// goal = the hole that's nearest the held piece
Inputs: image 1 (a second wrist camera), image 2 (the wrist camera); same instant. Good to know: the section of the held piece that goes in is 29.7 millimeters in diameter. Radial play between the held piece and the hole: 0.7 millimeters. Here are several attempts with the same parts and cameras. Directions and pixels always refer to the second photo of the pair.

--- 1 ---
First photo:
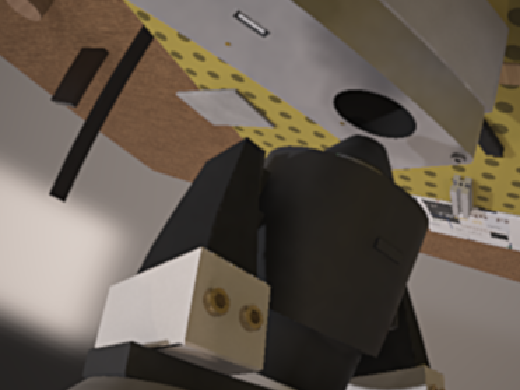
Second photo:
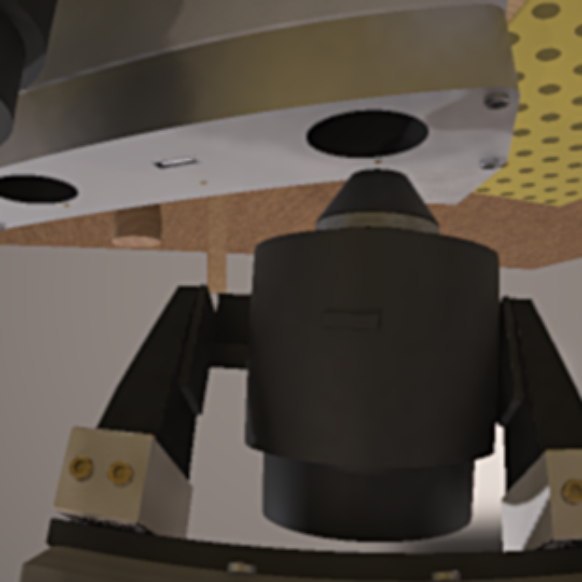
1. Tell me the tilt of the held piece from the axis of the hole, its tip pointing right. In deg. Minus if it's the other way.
5

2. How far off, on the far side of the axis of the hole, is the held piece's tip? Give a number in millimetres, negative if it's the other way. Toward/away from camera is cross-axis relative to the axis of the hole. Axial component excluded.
0.0
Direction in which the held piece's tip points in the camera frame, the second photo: [0.04, -0.99, 0.14]

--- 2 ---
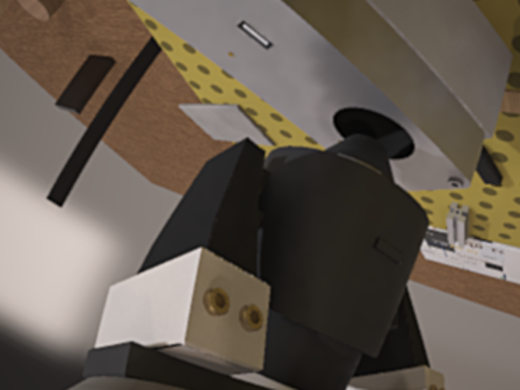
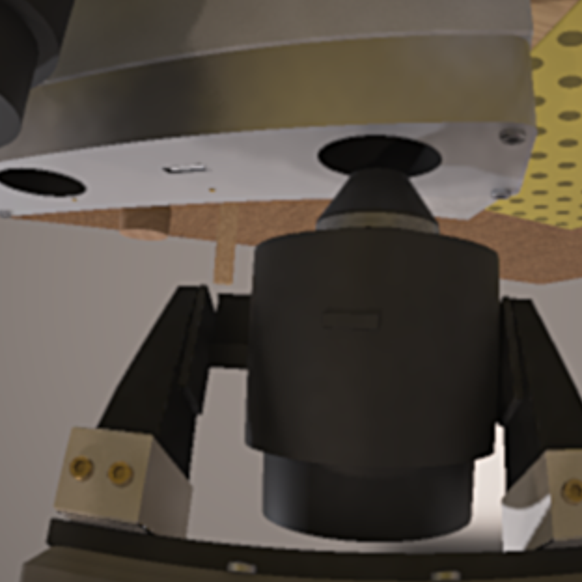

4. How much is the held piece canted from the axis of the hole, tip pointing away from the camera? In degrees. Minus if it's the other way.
0

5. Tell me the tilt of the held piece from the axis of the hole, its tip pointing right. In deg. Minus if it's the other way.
0

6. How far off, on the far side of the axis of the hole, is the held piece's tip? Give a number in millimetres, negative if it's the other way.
0.0
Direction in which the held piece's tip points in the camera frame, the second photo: [0.04, -0.99, 0.14]

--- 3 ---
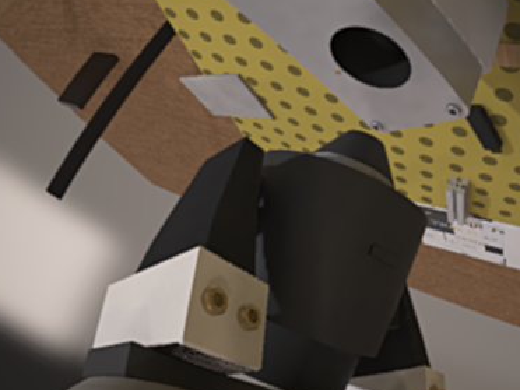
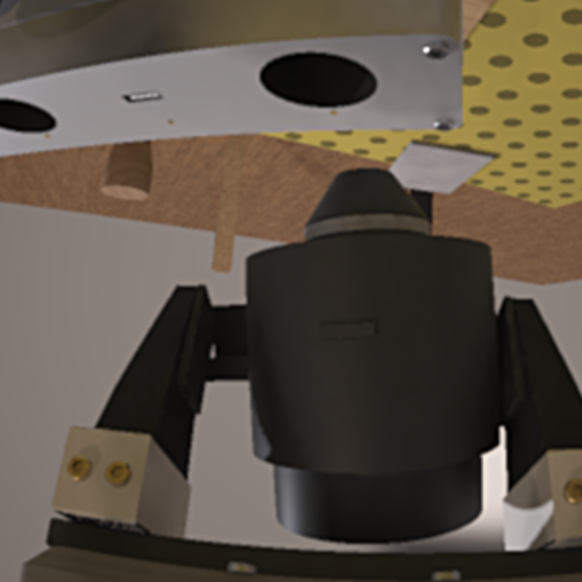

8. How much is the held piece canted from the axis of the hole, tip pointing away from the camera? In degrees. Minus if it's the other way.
-2

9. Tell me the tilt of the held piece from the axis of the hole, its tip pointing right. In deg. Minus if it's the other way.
-7

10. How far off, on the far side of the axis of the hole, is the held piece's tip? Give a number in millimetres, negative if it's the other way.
-2.4
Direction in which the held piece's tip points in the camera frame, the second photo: [-0.05, -0.99, 0.09]

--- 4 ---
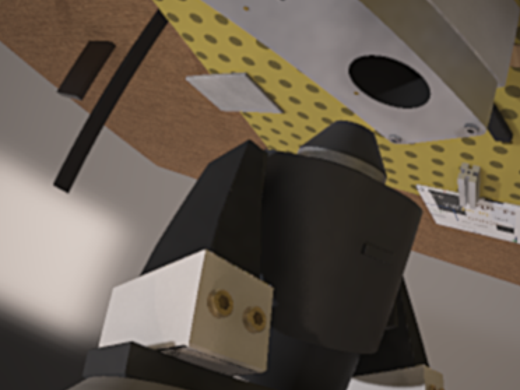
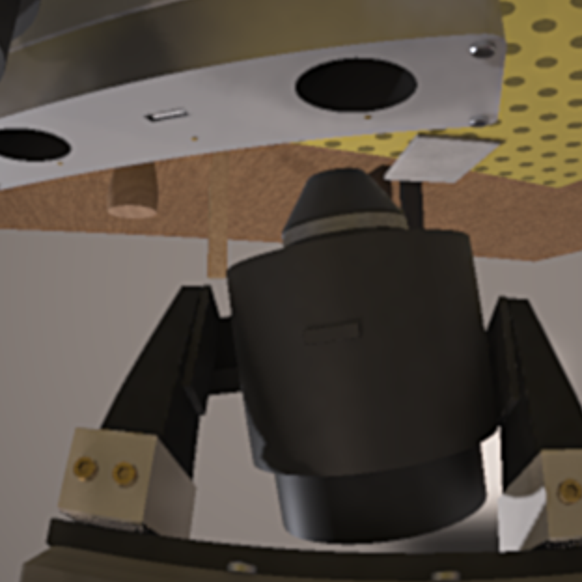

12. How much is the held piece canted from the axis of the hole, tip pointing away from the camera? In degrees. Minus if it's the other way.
-2

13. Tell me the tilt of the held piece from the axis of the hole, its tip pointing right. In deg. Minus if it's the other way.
-7

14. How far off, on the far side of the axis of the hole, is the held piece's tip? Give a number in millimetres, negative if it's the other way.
1.3
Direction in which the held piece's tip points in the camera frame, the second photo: [-0.14, -0.99, 0.08]

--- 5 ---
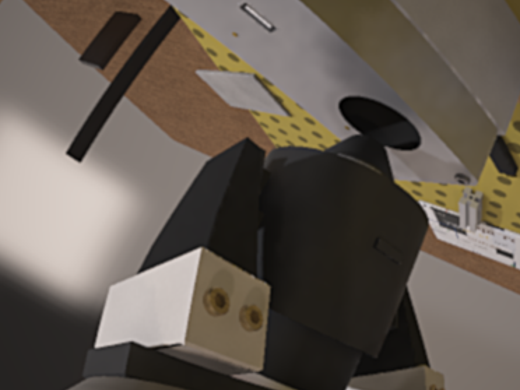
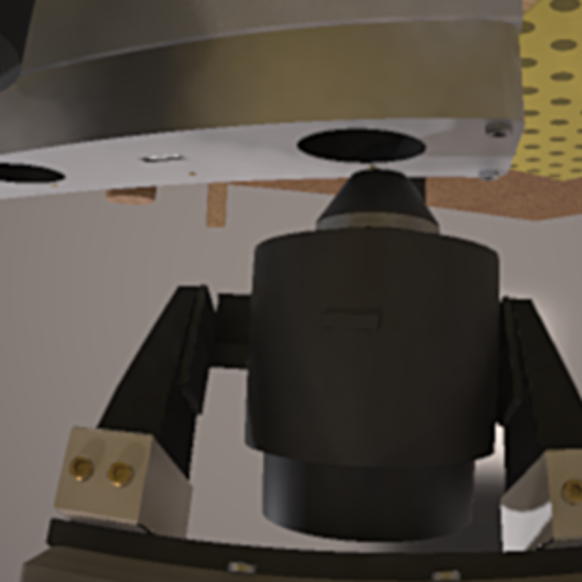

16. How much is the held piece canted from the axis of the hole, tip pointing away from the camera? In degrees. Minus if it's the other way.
6

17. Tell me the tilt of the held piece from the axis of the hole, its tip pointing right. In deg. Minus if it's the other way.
1

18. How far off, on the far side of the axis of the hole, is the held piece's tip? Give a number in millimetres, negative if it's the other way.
4.8
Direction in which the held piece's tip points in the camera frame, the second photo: [0.04, -0.99, 0.14]
